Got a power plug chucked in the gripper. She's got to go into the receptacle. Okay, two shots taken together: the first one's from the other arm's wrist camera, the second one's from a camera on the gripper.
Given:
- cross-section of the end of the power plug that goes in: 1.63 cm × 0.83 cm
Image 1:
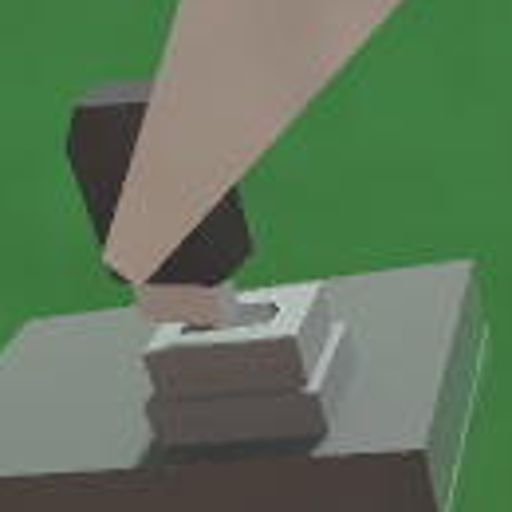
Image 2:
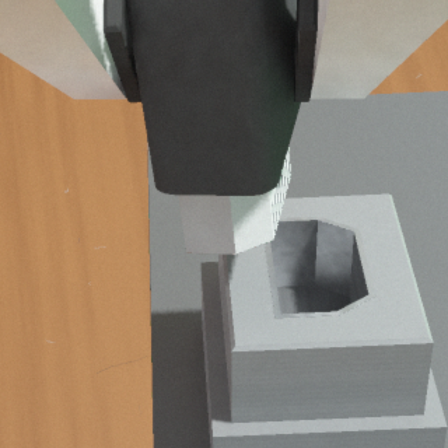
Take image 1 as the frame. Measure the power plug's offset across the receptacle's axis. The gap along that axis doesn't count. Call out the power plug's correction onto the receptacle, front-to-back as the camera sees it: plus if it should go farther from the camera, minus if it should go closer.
+6.0 mm
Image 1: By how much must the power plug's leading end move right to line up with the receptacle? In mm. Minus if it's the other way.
5.4
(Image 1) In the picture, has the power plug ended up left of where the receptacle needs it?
Yes
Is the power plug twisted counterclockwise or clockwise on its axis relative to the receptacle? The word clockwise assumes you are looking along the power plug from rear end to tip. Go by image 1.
clockwise
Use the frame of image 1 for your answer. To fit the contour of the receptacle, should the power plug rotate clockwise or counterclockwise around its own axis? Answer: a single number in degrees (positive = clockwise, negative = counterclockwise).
-14
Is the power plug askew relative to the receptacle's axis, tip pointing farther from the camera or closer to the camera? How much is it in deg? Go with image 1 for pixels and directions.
farther, 6°
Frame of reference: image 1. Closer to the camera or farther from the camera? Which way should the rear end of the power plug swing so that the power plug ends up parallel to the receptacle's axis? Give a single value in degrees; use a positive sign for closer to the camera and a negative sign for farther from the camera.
-6
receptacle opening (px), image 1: (231, 316)
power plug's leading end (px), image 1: (196, 310)
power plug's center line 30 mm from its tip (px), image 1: (142, 143)
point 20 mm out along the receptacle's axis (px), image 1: (199, 208)
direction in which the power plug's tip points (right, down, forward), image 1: [0.31, 0.78, 0.55]
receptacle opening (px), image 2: (317, 264)
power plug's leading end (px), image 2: (242, 208)
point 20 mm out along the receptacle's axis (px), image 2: (327, 81)
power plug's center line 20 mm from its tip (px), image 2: (222, 21)
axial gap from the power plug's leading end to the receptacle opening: 5.6 mm
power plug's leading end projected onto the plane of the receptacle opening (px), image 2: (242, 254)
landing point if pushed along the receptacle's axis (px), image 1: (205, 340)
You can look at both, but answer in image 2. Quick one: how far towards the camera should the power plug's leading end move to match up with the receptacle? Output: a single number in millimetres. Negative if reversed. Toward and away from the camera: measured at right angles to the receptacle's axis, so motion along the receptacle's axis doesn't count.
1.7
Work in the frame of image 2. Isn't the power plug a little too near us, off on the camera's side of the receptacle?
No
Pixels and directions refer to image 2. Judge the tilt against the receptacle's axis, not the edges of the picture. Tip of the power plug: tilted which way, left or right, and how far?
5° to the right
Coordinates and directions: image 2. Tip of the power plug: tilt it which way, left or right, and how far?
5° to the left
